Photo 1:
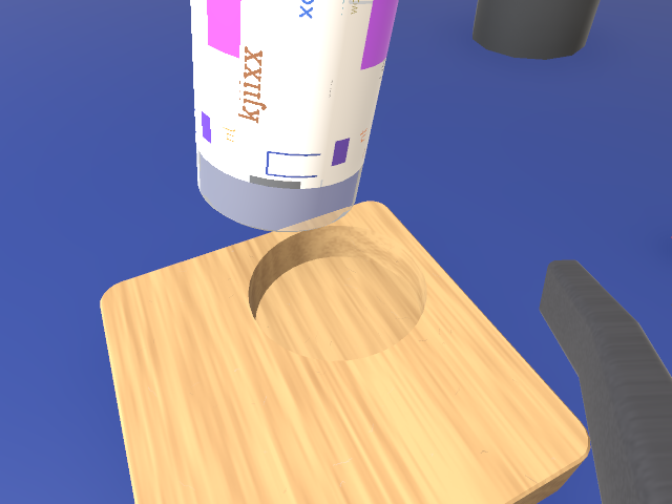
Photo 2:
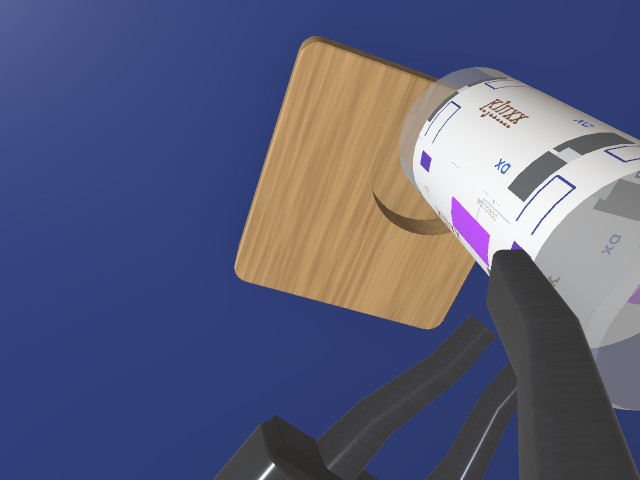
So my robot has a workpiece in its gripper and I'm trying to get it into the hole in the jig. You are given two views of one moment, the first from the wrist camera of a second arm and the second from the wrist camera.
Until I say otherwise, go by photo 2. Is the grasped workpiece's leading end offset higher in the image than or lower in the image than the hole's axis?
higher
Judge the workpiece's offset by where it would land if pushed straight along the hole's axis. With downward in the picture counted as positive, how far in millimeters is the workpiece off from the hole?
-24.0 mm
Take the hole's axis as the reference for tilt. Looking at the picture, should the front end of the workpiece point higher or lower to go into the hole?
lower
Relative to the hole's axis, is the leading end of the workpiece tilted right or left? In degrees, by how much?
10.2° left
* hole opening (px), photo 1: (337, 284)
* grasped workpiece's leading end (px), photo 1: (278, 187)
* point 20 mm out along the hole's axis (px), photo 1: (336, 237)
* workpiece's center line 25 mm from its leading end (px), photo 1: (285, 109)
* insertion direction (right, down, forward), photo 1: [0.02, 0.71, 0.70]
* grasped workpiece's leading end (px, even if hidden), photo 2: (462, 135)
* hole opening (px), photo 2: (438, 175)
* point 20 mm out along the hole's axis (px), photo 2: (450, 194)
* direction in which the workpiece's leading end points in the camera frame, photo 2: [-0.21, -0.51, 0.83]
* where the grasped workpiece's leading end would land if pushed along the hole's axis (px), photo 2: (444, 116)
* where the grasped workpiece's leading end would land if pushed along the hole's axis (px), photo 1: (286, 247)
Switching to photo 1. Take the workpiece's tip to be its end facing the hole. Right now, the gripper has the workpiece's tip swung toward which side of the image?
Left
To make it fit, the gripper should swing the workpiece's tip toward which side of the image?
Right
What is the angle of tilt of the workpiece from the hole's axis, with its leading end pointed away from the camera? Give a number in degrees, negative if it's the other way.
-3.6
